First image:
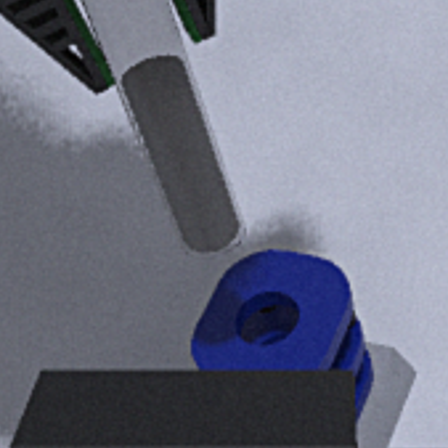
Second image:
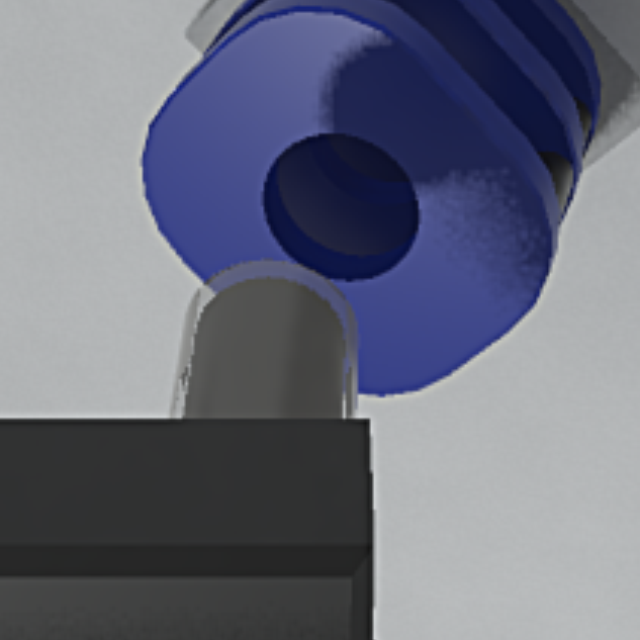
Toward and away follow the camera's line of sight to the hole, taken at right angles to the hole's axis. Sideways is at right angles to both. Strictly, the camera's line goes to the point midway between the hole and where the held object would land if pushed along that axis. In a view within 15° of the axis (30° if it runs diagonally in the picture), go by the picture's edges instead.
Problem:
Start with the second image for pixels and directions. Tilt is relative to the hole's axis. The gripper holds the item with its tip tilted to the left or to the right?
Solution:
The tip is tilted to the left.

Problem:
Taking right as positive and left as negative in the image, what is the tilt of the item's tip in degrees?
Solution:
-13°

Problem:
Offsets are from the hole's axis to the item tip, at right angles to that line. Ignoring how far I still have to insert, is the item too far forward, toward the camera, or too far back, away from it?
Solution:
It's too far forward.
